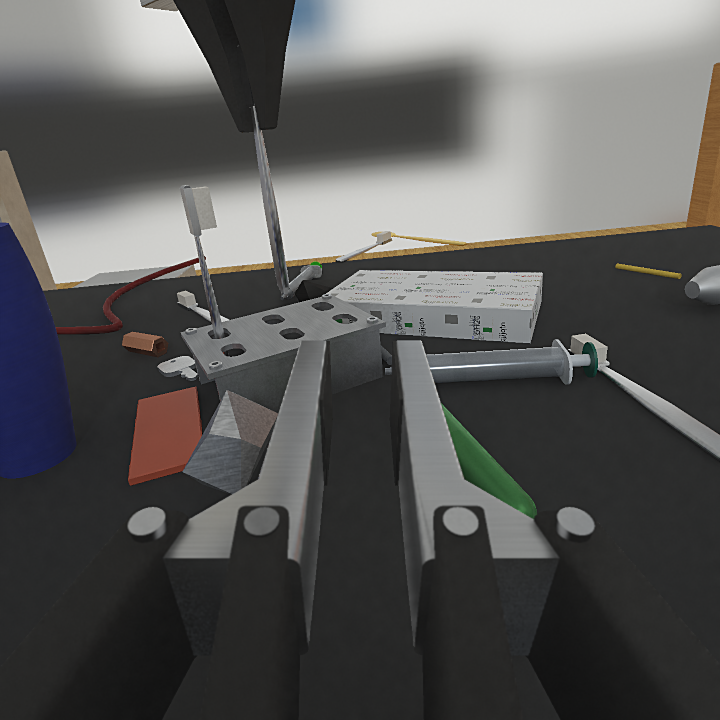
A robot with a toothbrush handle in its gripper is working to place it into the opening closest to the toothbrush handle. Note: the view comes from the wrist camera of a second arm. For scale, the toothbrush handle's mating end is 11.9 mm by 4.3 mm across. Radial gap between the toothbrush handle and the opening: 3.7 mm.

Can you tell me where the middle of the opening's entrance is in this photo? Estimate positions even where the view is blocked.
(291, 333)

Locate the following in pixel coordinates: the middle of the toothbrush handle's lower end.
(284, 292)

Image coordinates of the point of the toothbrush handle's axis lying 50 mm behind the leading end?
(268, 198)

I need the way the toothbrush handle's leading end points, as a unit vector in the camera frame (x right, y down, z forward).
[0.10, 0.91, 0.40]

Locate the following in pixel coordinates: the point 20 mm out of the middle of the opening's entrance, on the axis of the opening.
(286, 300)

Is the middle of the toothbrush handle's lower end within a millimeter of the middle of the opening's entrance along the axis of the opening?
no

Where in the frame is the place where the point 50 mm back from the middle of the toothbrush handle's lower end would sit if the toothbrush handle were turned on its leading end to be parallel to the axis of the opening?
(268, 198)

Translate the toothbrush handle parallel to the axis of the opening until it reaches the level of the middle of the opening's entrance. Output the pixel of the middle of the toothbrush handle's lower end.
(291, 331)

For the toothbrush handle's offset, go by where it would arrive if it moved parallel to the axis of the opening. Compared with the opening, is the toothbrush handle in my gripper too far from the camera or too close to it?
It's too far from the camera.

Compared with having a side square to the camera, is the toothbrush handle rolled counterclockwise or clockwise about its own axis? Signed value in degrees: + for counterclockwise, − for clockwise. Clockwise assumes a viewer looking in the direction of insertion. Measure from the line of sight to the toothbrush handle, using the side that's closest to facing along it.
18

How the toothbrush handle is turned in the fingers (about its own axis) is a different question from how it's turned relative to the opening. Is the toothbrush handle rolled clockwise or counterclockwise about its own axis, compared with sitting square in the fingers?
clockwise
